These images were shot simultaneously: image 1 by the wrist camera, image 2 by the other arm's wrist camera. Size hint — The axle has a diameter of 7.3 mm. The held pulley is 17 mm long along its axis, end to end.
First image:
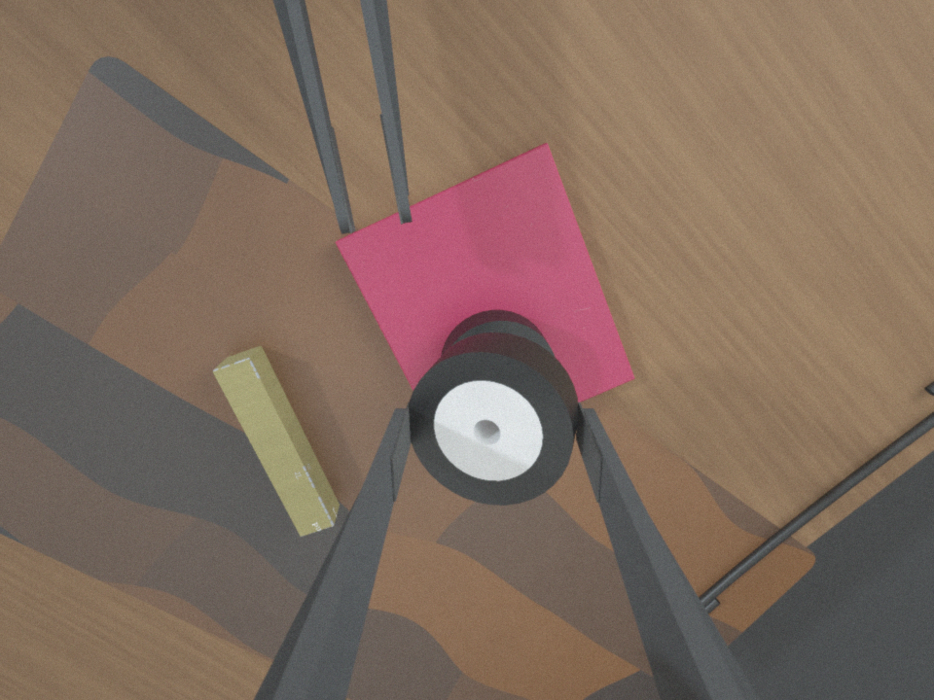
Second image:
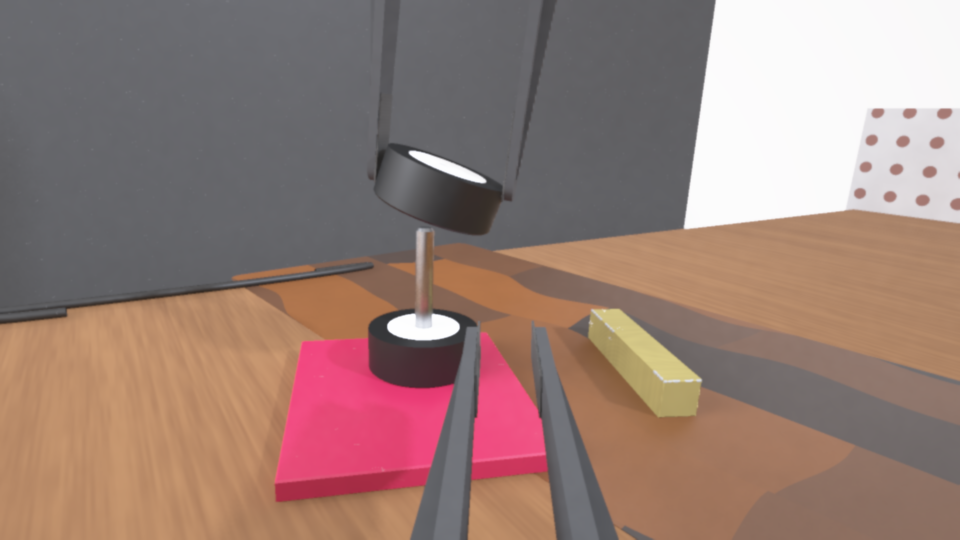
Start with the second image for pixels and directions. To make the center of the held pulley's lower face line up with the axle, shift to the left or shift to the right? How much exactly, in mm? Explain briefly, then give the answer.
Leading end at (432,210), axle at (425,227)
Gap along the axis ≈ 8.8 mm
Pushed straight on, it lands at (431,233)
Its miss has a component of 6.4 px to the right
Scale that way ≈ 2.58 px/mm
Offset = 6.4 / 2.58 = 2.5 mm
So: 2.5 mm left

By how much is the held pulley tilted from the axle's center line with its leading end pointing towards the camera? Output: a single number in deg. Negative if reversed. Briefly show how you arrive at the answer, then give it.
If it were straight, the held pulley would be seen about 81° from end-on
It's seen about 78° from end-on
Its back end leans 81 - 78 = 3° nearer to the camera, so its leading end points further from the camera
So: -3

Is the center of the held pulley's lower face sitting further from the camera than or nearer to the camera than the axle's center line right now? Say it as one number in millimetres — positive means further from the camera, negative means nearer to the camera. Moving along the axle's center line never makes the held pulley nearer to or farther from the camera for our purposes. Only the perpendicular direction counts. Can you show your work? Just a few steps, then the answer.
The second image: leading end at (432,210), axle at (425,227)
The first image: leading end at (500,405), axle at (514,425)
Let g be the gap along the axis, d the offset away from the second image's camera, and s the offset to the right in the second image
s ≈ 2.5 mm
In the second image it looks 6.4 mm out along the axis: 0.98 g + 0.18 d = 6.4
In the first image it looks -7.0 mm out along the axis: 0.46 g + 0.89 d - 0.02 s = -7.0
Solving: g = 8.8 mm, d = -12.4 mm
So: -12.4

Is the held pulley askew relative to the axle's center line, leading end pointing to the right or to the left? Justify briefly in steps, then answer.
Leading end at (432,210)
10 mm back along its center line: (441,185)
If it were straight, that would be at (432,183)
The difference has a component of 8.6 px to the right
At about 2.72 px/mm, that's 8.6 / 2.72 = 3.2 mm
Its back end leans asin(3.2 / 10) = 19° that way, so its leading end points to the left
So: Left

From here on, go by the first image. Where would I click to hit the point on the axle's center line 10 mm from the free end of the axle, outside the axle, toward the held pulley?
(519,440)

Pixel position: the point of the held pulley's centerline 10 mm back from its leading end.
(493,420)

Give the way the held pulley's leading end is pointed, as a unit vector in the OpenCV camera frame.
[0.27, -0.33, 0.91]

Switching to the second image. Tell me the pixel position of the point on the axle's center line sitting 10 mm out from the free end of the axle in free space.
(425,202)

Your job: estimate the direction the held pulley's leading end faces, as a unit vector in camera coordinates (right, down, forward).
[-0.36, 0.89, 0.28]

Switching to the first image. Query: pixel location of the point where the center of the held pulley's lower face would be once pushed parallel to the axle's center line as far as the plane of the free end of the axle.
(497,393)
